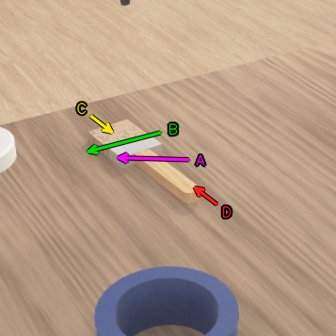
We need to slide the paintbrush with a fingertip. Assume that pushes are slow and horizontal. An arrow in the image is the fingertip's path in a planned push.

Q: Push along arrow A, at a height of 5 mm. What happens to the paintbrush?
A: It slides, and turns clockwise by about 20° (seen from above).
